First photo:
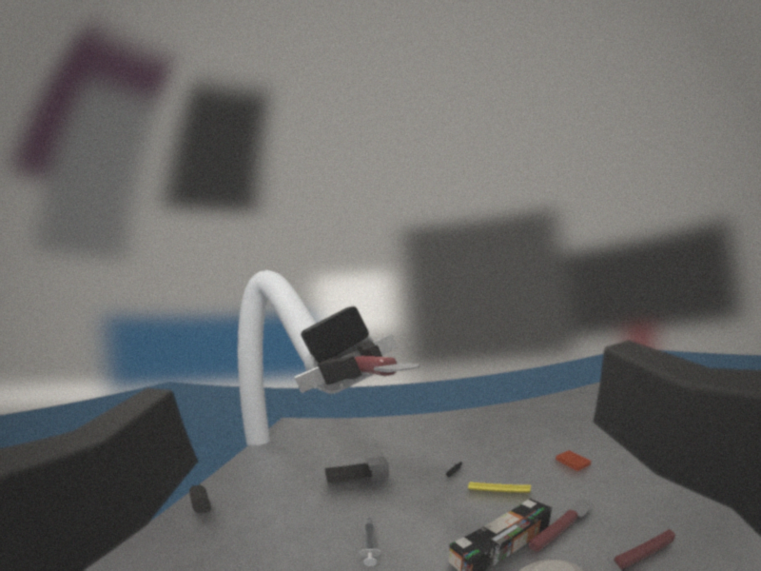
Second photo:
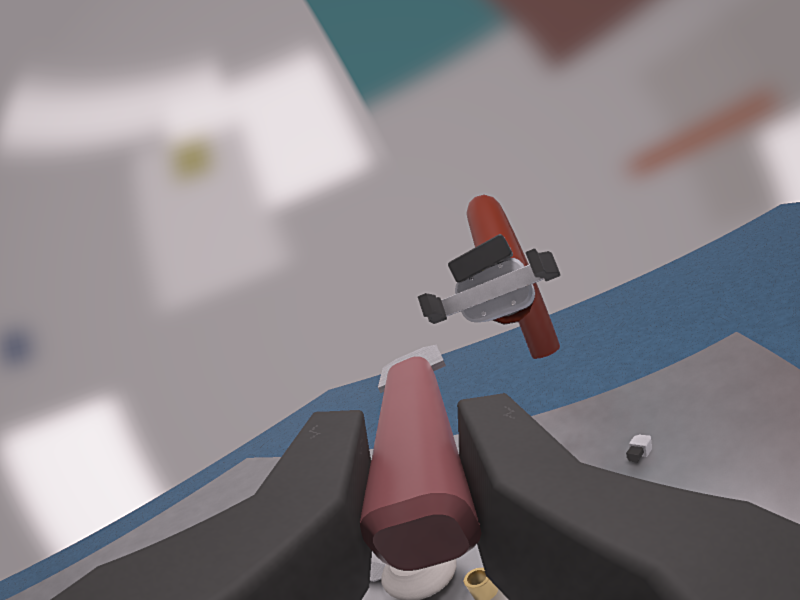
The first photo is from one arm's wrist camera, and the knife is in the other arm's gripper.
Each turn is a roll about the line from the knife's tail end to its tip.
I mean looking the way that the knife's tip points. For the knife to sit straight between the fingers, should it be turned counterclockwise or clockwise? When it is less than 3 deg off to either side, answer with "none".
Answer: clockwise
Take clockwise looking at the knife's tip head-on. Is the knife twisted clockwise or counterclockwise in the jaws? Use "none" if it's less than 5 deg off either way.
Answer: clockwise
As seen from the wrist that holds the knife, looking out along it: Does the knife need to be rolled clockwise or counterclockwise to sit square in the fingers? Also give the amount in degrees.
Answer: clockwise, 18 deg
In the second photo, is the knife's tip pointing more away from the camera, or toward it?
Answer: away
